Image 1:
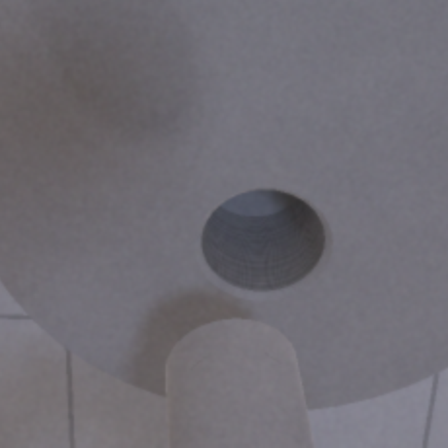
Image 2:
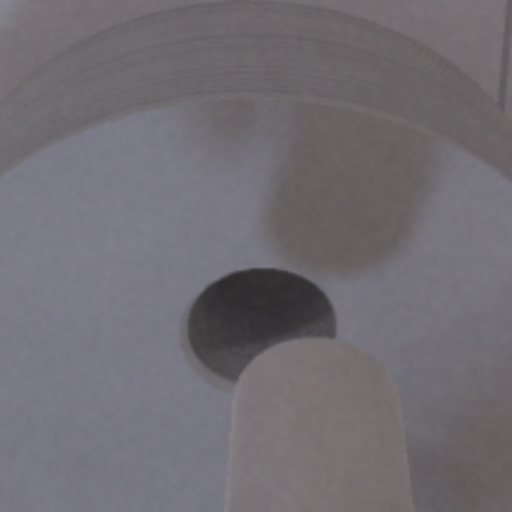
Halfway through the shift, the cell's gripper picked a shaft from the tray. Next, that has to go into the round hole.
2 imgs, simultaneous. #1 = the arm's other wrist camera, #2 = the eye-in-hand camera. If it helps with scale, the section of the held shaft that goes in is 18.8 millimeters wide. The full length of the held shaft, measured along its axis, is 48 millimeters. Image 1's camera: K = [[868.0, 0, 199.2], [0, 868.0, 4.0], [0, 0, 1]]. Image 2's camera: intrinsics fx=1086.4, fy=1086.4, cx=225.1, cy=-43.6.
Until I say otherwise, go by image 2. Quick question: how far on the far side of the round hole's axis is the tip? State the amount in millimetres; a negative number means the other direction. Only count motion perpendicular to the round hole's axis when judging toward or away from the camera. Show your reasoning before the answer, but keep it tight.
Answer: Image 2: tip at (316, 393), round hole at (262, 334)
Image 1: tip at (230, 357), round hole at (263, 246)
Let g be the gap along the axis, d the offset away from image 2's camera, and s the offset to the right in image 2
s ≈ 6.1 mm
In image 2 it looks 6.6 mm out along the axis: 0.66 g + 0.75 d - 0.02 s = 6.6
In image 1 it looks 15.0 mm out along the axis: 0.61 g - 0.79 d - 0.06 s = 15.0
Solving: g = 17.2 mm, d = -6.2 mm
So: -6.2
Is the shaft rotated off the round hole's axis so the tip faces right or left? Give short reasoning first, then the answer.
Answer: Tip at (316, 393)
10 mm back along its center line: (317, 460)
If it were straight, that would be at (323, 463)
The difference has a component of 5.8 px left
At about 9.41 px/mm, that's 5.8 / 9.41 = 0.6 mm
Its back end leans asin(0.6 / 10) = 3° that way, so its tip points right
So: right
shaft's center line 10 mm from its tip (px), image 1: (237, 416)
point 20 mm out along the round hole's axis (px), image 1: (273, 337)
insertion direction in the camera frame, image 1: [0.00, -0.38, 0.93]
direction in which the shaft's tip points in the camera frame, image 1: [-0.06, -0.42, 0.91]
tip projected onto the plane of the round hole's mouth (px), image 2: (306, 294)
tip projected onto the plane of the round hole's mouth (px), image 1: (226, 278)
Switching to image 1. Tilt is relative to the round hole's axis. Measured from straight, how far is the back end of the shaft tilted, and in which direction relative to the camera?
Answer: 3°, away from the camera
